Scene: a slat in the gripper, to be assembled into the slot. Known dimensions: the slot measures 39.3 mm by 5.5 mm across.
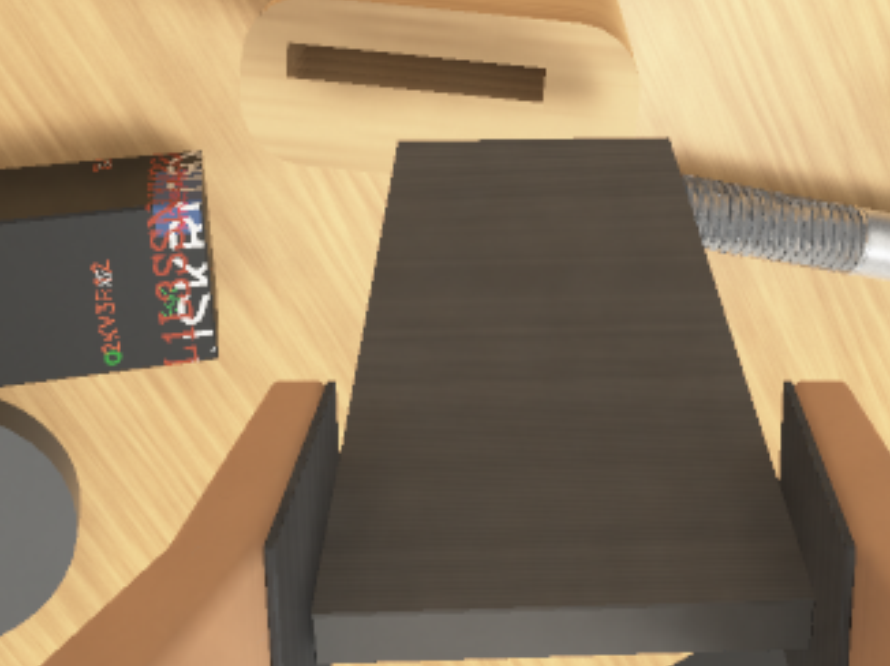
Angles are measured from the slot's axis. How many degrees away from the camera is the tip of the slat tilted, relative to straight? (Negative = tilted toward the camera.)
-4.0°
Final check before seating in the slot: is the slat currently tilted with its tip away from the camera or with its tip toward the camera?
It is tilted with its tip 4.0° toward the camera.
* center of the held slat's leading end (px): (534, 154)
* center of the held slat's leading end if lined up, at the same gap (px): (406, 101)
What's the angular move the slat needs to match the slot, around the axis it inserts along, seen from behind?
6.2 degrees clockwise
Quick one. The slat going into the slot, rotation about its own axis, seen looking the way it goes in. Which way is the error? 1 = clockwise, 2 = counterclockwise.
2
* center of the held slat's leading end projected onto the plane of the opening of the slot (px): (534, 122)
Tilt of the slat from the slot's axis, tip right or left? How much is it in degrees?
left, 2.2 degrees
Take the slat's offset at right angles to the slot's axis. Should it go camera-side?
Yes.
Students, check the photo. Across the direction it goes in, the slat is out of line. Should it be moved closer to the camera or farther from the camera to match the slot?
Closer
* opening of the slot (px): (416, 72)
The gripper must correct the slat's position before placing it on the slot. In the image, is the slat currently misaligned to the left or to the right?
To the right
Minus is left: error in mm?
19.0 mm
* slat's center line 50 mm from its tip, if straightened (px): (533, 308)
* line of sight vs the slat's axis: 23.5 degrees
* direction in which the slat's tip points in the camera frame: [-0.04, -0.37, 0.93]
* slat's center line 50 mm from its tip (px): (546, 339)
